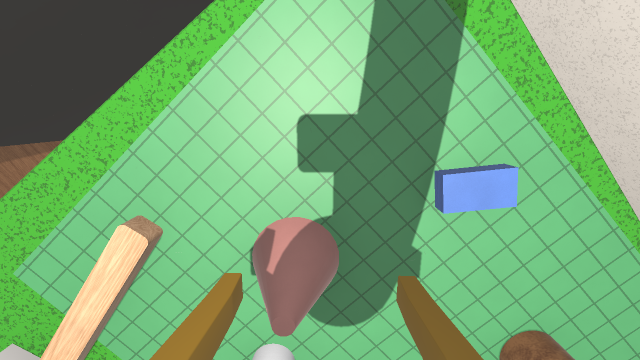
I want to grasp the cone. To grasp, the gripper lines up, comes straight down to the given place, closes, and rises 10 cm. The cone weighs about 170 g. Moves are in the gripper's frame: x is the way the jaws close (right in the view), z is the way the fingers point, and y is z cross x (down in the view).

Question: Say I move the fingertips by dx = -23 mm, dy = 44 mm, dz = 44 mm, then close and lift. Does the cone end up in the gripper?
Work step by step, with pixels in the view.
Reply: Open fingertips: [229, 305] and [344, 307]
Their height above the table: 69 mm
Way in: clear.
The fingers overlap it by 21 mm from their tips.
Width at the pads: 29 mm
Once gripped, the pads press on it about 20° from head-on.
Weight: about 170 g
Center of mass: [292, 273], 1 mm horizontally from the middle of where it's gripped
The pads can hold that.
Answer: Yes.
